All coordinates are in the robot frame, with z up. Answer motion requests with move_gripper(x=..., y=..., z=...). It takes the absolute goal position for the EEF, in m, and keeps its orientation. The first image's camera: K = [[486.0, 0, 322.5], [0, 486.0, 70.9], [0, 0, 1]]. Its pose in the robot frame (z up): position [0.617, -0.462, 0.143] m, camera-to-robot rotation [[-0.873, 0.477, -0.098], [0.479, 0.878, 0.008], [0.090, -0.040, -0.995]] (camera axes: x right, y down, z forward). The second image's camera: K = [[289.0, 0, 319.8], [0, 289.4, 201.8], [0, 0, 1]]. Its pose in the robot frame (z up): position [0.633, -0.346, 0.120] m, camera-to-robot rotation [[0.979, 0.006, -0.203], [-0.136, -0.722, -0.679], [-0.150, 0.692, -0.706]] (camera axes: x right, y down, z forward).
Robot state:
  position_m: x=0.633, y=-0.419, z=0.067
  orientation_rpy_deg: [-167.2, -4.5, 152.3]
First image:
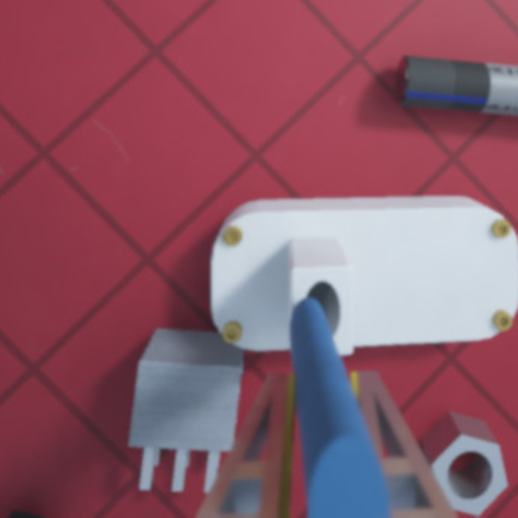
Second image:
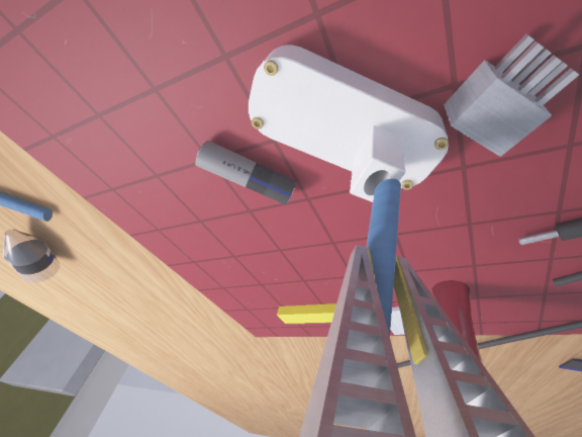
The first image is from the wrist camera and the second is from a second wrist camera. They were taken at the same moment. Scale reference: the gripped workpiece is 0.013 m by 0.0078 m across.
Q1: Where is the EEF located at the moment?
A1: x=0.633, y=-0.419, z=0.067

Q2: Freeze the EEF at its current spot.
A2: move_gripper(x=0.633, y=-0.419, z=0.067)

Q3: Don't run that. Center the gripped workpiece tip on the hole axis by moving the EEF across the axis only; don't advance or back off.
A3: move_gripper(x=0.629, y=-0.419, z=0.067)
